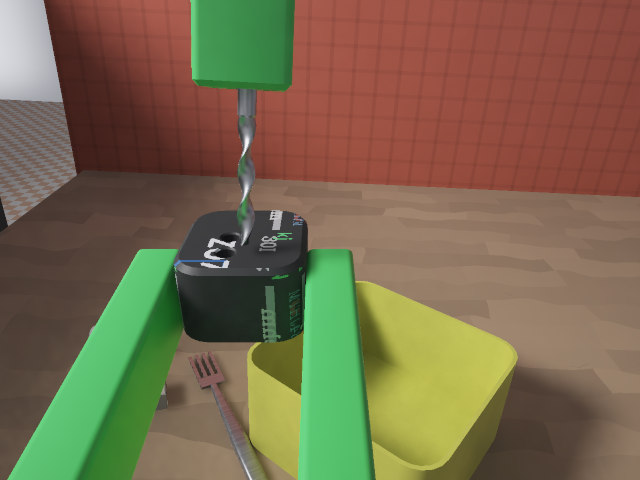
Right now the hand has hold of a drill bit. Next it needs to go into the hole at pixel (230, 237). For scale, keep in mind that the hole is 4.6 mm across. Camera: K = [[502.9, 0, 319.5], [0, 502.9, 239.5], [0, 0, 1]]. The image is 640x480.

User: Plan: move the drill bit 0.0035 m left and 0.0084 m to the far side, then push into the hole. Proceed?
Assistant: Not yet. Swing the drill bit's rear end 5° left and 11° to the near side, pivoting on its leading end. Then make that move, and slide it straight in.

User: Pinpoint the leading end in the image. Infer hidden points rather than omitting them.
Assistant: (245, 243)

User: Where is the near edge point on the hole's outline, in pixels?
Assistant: (230, 241)

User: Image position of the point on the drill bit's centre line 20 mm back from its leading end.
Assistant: (246, 158)

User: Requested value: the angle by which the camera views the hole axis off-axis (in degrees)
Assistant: 63

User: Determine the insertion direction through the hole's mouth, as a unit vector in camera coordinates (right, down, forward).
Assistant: [0.00, 0.89, 0.46]

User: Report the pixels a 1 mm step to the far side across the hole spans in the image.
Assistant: 1.8

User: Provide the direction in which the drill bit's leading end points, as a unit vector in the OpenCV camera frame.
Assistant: [-0.05, 0.96, 0.27]

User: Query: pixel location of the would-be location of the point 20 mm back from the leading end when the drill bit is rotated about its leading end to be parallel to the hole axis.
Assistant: (239, 162)

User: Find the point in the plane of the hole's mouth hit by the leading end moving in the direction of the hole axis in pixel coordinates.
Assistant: (246, 251)
